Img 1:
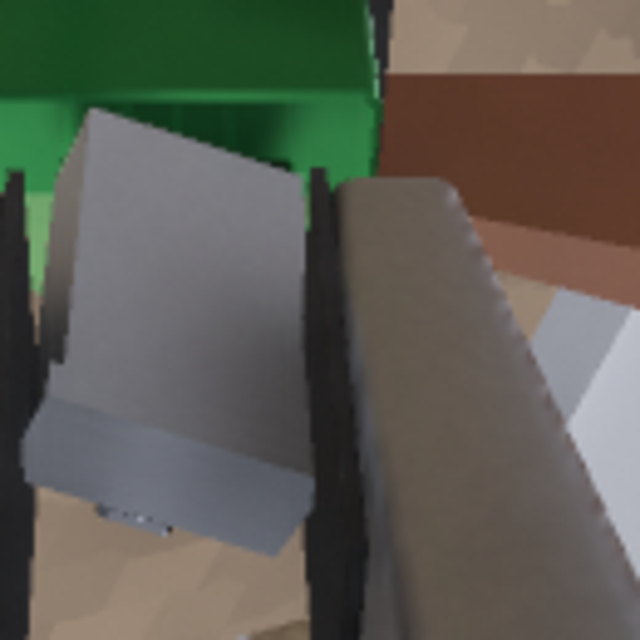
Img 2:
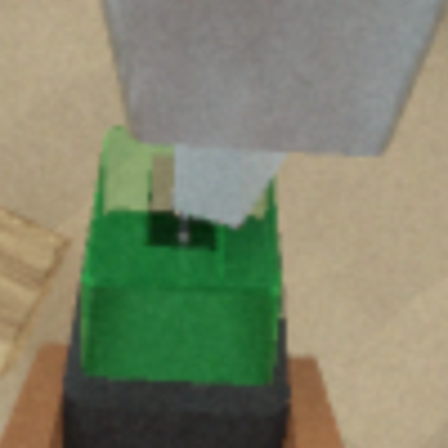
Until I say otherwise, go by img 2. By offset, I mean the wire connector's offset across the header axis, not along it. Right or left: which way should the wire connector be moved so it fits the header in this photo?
left

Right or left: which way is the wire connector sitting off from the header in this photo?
right

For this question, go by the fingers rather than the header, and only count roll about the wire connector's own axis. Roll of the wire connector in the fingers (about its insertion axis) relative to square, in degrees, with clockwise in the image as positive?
22°

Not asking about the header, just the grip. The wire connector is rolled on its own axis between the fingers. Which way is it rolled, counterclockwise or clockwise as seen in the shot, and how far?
Clockwise, 22°

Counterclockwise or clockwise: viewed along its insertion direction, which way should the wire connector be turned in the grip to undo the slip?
It should be turned counterclockwise in the grip.

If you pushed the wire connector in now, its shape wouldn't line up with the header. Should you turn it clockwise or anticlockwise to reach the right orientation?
Turn it anticlockwise.

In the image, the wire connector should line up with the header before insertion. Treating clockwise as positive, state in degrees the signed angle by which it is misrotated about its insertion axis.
+22°
